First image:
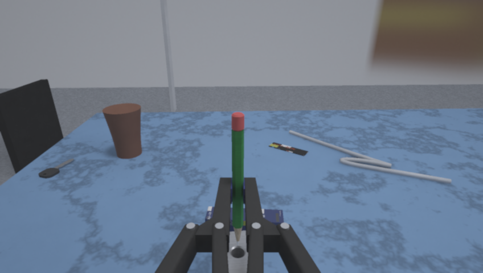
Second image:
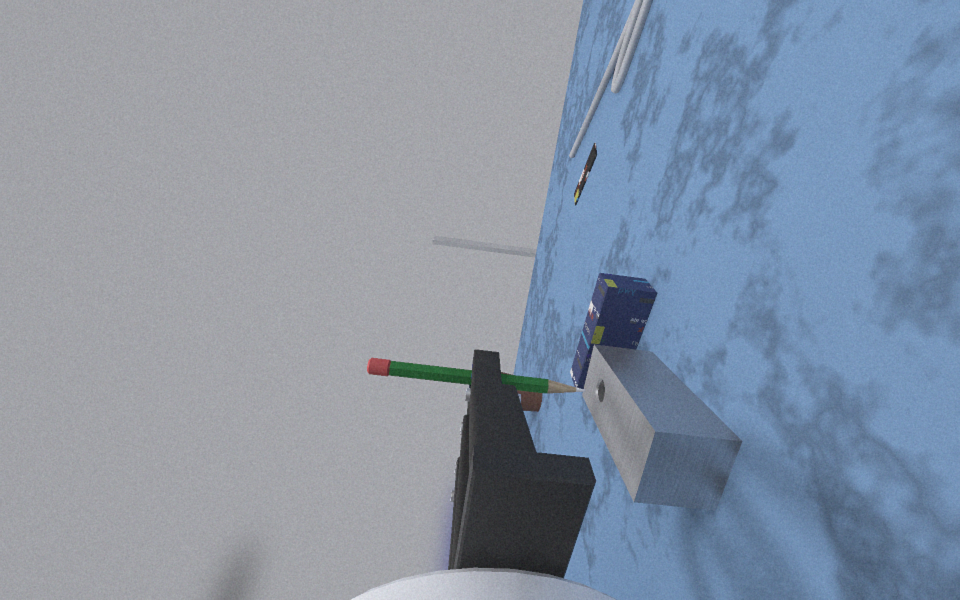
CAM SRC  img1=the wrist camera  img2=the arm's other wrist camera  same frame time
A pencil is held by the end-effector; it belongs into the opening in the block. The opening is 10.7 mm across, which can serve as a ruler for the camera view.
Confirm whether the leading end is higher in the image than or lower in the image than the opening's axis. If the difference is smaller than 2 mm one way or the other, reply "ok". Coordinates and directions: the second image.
ok
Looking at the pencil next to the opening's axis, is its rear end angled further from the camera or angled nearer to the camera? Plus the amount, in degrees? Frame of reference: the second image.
0°
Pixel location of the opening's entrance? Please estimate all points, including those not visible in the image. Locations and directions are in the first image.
[237, 251]
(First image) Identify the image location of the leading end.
[237, 245]
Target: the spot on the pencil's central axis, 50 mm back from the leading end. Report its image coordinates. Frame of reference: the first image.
[237, 189]
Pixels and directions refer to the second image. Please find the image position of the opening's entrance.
[600, 391]
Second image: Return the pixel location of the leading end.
[585, 390]
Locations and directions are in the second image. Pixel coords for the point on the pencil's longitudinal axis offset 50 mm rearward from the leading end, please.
[484, 379]
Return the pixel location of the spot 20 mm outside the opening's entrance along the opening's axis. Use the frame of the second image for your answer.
[560, 386]
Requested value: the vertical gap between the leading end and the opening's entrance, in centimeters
0.78 cm
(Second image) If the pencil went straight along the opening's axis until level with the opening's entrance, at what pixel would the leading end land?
[600, 392]
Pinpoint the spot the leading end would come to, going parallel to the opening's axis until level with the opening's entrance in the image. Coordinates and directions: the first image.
[237, 252]
